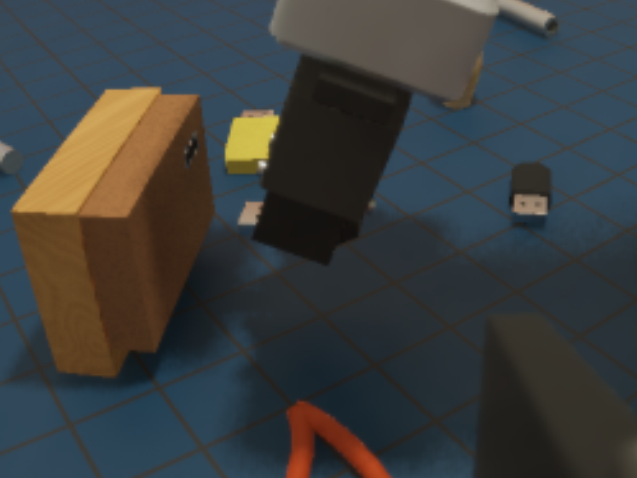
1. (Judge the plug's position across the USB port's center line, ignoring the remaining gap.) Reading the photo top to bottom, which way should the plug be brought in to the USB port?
Toward the top
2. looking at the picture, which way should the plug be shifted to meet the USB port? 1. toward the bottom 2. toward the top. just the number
2
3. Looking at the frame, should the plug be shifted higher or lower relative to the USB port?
Higher
